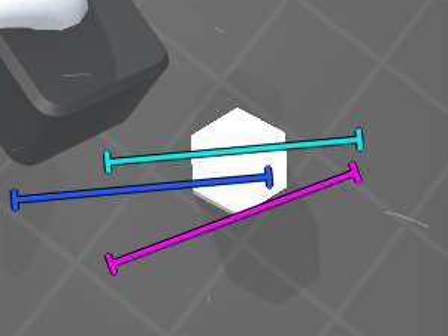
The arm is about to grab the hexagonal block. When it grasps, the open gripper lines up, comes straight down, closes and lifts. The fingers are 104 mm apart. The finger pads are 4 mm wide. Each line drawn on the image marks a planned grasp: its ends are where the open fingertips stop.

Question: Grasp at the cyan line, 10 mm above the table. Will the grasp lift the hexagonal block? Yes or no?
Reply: Yes
